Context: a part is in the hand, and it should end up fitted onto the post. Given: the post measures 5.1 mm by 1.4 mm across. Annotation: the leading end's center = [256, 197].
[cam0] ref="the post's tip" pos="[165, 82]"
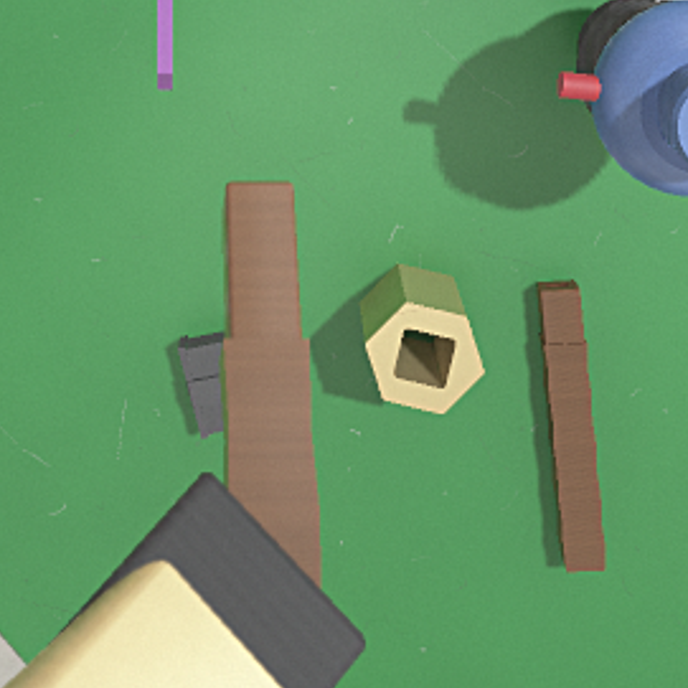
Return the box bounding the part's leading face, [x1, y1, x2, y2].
[221, 180, 293, 212]

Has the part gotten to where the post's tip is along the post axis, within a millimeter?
No

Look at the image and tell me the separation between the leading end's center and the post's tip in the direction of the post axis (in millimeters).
12 mm

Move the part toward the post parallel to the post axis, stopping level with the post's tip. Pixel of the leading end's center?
[252, 82]

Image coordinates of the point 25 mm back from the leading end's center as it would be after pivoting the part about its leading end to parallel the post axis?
[266, 483]

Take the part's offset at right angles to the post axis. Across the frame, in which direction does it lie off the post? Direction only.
right

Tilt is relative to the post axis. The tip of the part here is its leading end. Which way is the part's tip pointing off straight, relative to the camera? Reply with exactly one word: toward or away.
away

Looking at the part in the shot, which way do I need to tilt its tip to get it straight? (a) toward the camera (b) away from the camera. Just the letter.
a
